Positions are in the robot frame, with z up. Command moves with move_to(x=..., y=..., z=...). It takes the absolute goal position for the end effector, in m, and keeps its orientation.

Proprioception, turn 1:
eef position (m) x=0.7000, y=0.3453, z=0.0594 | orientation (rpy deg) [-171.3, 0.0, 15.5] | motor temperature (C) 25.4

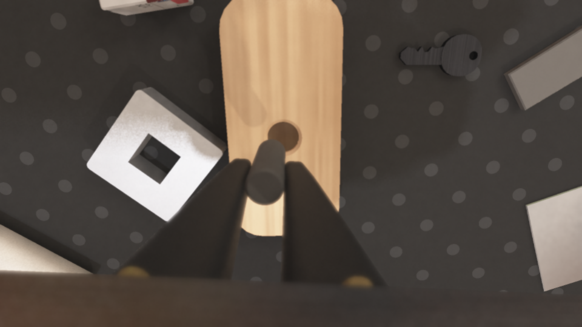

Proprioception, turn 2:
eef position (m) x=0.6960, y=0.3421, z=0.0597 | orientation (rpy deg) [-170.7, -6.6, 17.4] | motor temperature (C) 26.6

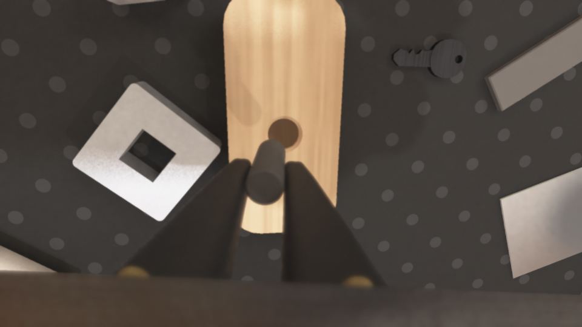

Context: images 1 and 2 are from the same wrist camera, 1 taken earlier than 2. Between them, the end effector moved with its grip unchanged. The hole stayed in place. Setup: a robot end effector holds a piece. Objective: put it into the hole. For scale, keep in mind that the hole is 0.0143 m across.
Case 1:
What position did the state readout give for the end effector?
x=0.6960, y=0.3421, z=0.0597
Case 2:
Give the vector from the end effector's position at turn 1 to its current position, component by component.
x=-0.0040, y=-0.0032, z=0.0003
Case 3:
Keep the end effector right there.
move_to(x=0.6960, y=0.3421, z=0.0597)
